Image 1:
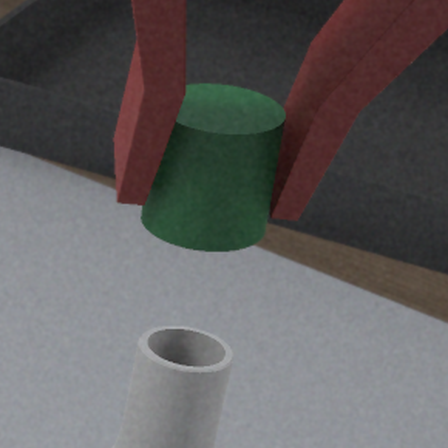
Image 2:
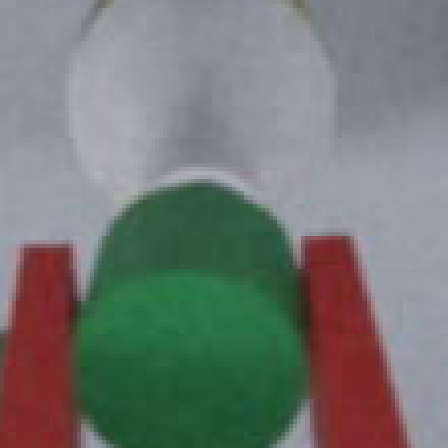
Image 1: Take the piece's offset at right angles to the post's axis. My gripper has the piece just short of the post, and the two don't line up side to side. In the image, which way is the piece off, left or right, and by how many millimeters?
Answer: Left, 1.5 mm

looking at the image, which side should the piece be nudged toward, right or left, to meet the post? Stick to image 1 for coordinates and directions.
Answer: right

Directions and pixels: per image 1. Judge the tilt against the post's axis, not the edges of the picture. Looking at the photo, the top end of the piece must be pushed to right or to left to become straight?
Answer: right

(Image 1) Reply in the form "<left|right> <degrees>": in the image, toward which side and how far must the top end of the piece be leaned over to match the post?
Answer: right 2

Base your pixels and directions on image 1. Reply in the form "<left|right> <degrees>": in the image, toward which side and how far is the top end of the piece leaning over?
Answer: left 2

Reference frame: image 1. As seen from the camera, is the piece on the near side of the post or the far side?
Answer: far

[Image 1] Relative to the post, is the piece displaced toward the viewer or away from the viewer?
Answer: Away from the viewer

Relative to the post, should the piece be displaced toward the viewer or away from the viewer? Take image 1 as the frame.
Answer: Toward the viewer
